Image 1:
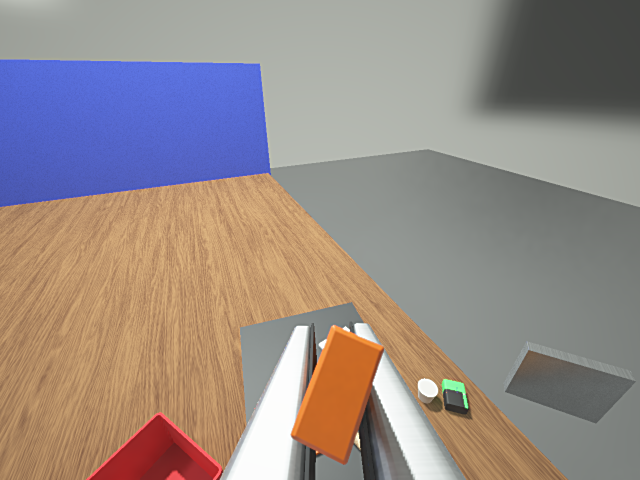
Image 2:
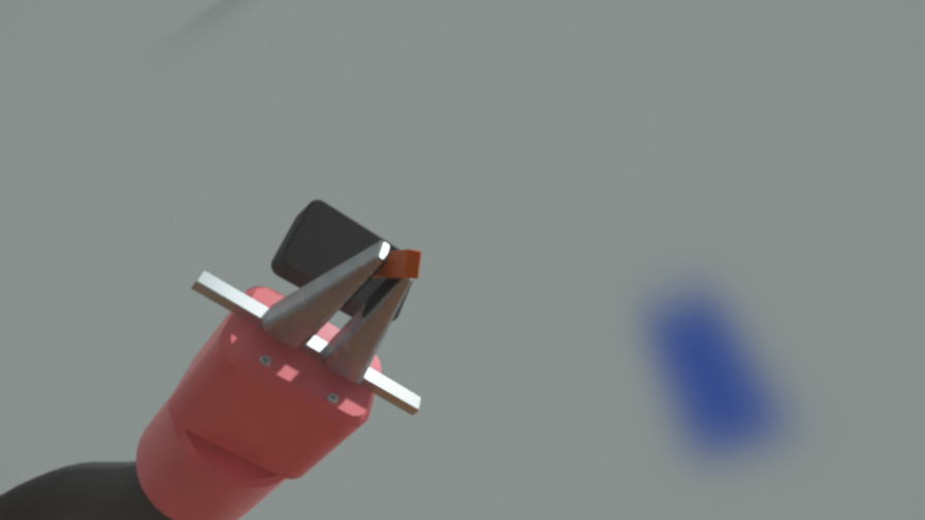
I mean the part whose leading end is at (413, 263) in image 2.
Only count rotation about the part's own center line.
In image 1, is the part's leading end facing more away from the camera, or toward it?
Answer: away
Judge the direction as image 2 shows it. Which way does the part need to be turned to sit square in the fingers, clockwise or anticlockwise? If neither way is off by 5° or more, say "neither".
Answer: clockwise
